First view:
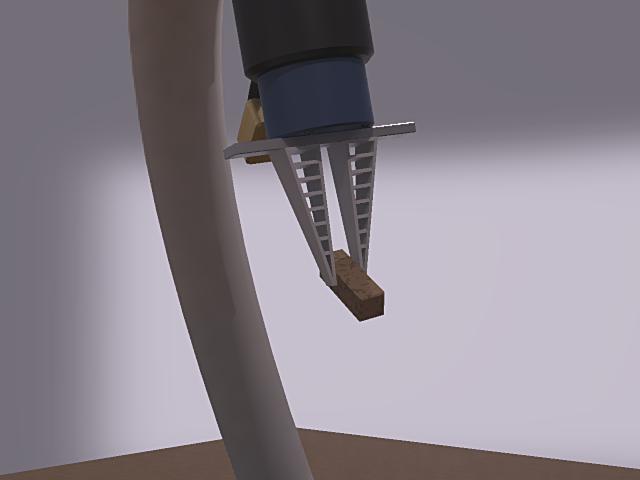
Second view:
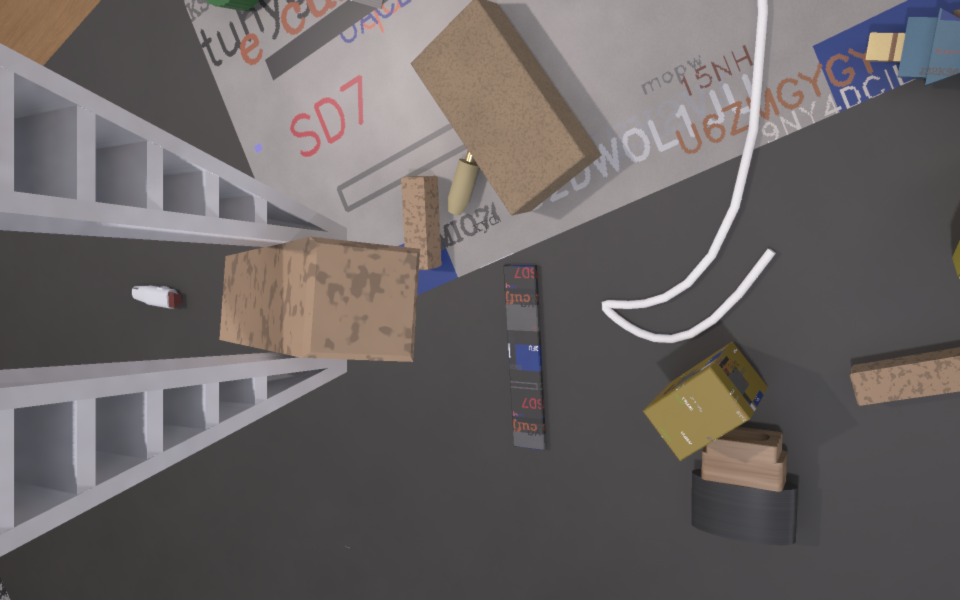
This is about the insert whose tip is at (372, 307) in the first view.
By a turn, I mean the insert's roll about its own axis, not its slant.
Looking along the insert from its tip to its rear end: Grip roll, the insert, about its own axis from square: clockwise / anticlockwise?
Anticlockwise
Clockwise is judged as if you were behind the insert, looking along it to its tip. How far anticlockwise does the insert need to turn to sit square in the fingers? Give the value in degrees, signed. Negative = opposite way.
4
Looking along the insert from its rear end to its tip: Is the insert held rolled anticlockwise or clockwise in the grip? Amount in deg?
4° clockwise
